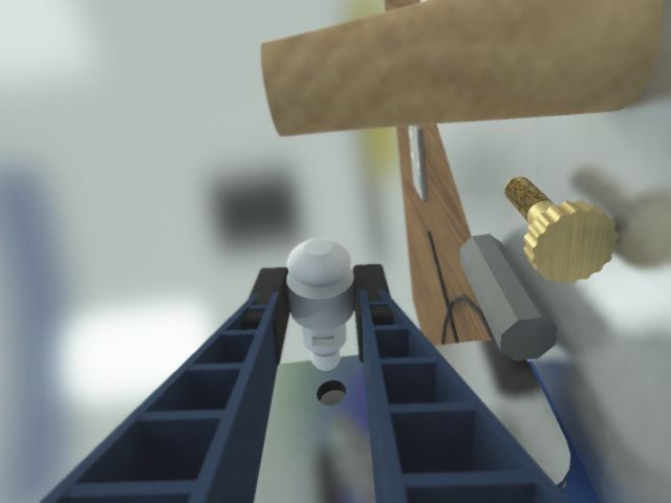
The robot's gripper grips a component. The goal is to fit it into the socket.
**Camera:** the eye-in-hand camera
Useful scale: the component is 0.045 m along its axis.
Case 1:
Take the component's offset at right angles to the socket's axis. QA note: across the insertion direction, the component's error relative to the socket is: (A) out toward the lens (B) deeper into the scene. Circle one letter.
A

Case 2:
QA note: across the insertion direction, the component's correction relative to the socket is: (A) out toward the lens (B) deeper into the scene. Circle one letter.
B

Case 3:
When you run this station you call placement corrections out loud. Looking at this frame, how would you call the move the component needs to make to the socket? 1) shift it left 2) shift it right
1

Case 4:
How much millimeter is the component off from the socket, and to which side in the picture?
1 mm to the right
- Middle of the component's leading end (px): (326, 361)
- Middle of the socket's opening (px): (331, 392)
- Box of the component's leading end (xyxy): [314, 352, 338, 370]
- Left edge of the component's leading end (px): (314, 363)
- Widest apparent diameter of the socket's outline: 30 px
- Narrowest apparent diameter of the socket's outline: 24 px
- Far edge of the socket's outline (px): (328, 380)
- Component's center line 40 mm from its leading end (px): (319, 261)
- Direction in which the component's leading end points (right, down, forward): [0.03, 0.82, 0.57]
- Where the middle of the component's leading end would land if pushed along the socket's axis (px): (334, 394)
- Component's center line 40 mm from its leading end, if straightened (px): (301, 263)
